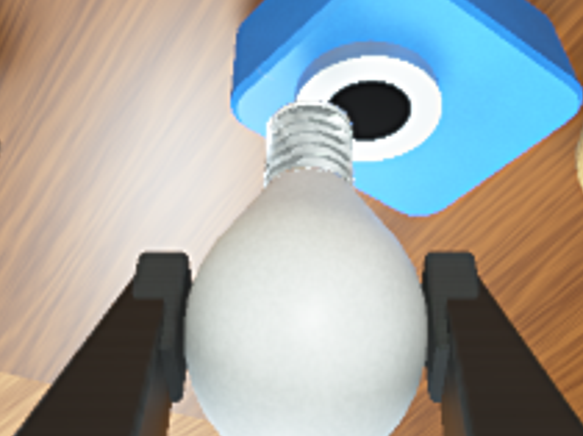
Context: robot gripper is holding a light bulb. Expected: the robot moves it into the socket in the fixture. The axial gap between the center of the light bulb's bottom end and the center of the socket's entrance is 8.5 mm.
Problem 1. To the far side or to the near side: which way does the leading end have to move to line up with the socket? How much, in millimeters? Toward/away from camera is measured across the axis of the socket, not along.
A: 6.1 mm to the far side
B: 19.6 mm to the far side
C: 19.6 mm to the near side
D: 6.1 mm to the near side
A
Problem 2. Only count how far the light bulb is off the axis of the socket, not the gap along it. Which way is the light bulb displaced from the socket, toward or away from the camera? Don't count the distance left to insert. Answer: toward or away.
toward
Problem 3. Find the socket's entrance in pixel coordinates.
[368, 111]
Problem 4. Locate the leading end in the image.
[310, 127]
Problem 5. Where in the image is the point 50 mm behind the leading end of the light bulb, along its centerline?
[304, 403]
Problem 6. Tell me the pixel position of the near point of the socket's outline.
[367, 79]
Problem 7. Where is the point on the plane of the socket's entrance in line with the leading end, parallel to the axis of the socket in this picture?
[309, 95]
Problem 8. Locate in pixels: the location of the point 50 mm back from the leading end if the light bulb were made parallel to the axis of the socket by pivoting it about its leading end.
[318, 403]
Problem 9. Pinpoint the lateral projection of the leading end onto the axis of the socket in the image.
[372, 143]
